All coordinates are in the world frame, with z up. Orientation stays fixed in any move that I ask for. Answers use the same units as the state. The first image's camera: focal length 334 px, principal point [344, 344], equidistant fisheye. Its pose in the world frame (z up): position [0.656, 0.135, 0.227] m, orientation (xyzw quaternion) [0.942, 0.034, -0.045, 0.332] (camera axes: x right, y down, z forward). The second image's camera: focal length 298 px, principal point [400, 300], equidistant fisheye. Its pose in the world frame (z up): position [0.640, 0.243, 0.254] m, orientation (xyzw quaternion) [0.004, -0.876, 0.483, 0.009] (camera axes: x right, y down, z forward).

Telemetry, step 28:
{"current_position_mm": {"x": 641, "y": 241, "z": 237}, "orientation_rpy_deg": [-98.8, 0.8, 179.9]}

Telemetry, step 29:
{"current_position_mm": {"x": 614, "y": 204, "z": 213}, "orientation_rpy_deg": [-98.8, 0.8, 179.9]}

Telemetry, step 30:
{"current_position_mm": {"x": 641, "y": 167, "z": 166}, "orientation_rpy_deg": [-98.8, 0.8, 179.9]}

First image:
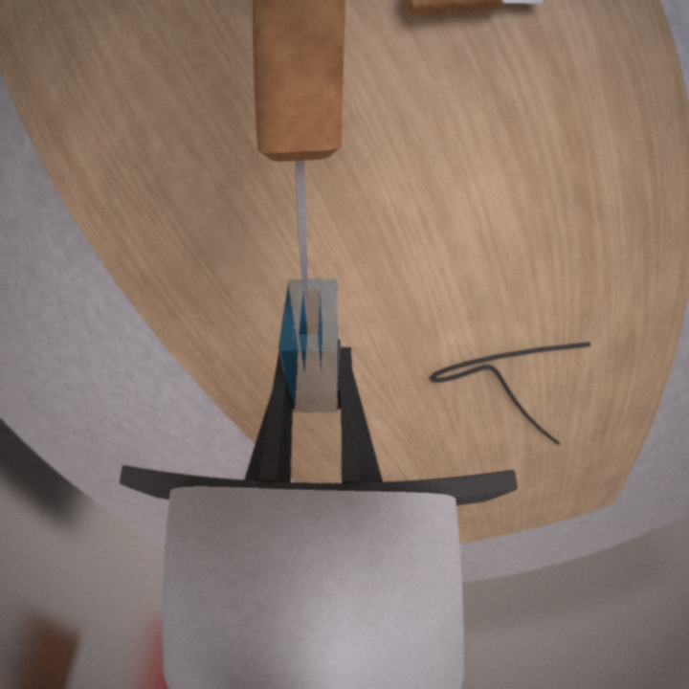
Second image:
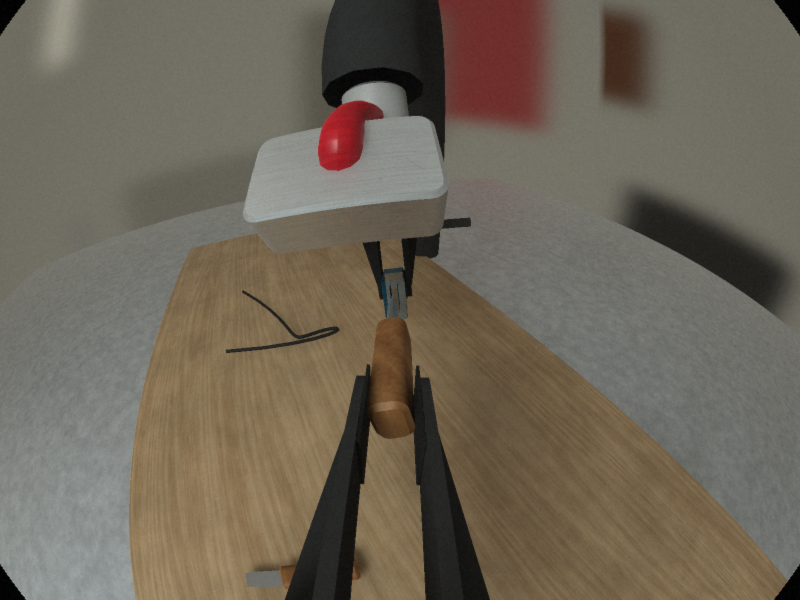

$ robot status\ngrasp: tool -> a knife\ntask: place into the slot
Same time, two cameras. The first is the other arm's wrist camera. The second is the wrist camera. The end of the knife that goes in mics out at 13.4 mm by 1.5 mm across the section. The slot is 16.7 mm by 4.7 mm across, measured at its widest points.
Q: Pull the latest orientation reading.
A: [-98.8, 0.8, 179.9]
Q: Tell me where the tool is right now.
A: {"x": 641, "y": 167, "z": 166}
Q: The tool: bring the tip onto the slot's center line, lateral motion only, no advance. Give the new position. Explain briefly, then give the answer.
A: Now at {"x": 641, "y": 167, "z": 166}
Move by {"x": 0, "y": 1, "z": -2}
x: 641 + 0 = 641
y: 167 + 1 = 168
z: 166 - 2 = 164
So: {"x": 641, "y": 168, "z": 164}
